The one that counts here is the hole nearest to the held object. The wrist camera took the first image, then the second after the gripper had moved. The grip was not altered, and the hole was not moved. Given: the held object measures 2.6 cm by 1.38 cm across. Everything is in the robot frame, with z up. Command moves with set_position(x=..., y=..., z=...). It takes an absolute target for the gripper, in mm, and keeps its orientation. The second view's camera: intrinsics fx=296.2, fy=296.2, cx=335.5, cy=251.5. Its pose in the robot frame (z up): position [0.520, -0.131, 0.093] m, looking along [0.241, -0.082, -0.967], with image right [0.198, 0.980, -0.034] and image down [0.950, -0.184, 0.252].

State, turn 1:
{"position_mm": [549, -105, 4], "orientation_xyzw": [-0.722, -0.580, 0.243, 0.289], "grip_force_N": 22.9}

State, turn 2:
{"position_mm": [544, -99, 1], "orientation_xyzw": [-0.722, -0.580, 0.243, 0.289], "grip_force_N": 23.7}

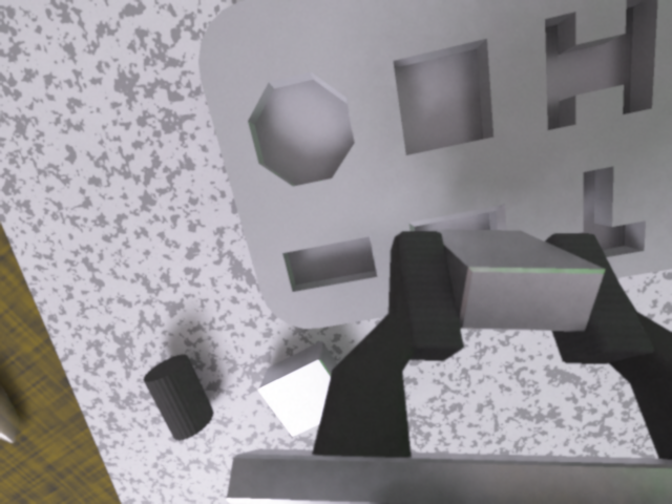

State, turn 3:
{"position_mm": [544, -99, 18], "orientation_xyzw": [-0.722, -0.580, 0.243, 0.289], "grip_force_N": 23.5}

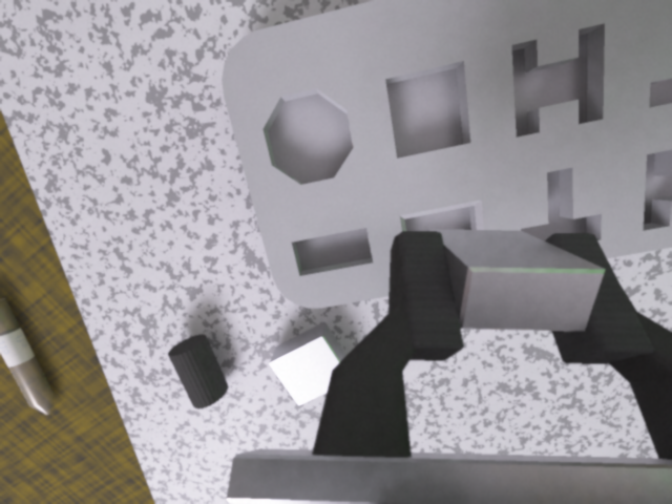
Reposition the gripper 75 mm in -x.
set_position(x=469, y=-99, z=18)
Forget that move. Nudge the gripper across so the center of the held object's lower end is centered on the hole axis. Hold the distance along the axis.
set_position(x=544, y=-97, z=18)
